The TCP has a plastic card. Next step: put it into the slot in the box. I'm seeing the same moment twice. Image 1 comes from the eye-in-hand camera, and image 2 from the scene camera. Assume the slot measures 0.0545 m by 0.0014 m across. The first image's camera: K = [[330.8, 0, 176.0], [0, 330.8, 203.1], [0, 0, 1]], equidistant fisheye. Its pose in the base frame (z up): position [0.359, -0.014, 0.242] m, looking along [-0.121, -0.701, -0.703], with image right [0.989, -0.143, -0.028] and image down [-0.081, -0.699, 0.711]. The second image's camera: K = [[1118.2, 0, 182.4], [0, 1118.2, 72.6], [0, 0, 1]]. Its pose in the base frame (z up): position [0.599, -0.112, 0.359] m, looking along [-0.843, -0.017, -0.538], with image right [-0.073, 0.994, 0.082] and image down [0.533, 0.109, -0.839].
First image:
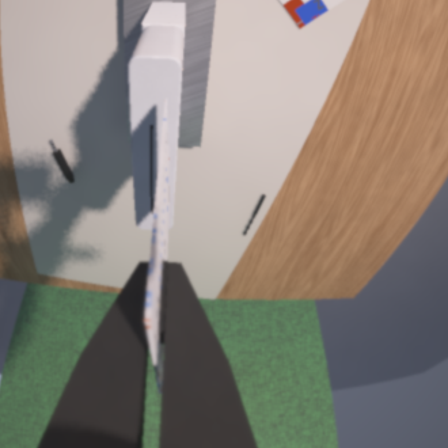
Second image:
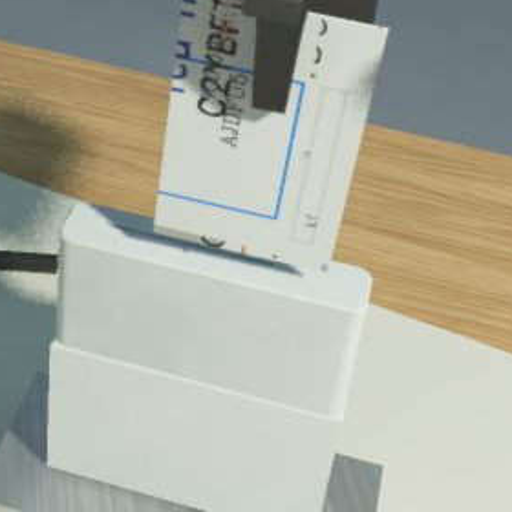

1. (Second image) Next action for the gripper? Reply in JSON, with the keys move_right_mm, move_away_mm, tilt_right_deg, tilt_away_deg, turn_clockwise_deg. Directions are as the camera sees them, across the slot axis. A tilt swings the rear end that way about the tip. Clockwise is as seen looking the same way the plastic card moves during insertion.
{"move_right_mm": -15.8, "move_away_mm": 10.1, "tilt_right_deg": -2, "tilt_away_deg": 1, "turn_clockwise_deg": 3}
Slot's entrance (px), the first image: (151, 174)
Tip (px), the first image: (167, 157)
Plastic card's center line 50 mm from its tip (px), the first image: (161, 254)
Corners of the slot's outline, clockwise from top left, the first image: (149, 126), (153, 127), (153, 213), (150, 212)
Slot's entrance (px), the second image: (189, 244)
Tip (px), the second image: (239, 251)
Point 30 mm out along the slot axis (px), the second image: (197, 169)
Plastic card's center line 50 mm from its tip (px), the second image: (264, 119)
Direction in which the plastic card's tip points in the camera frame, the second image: [-0.11, 0.83, 0.55]
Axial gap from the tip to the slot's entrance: 8.6 mm
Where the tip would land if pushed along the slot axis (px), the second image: (236, 273)
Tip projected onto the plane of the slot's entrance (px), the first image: (168, 145)
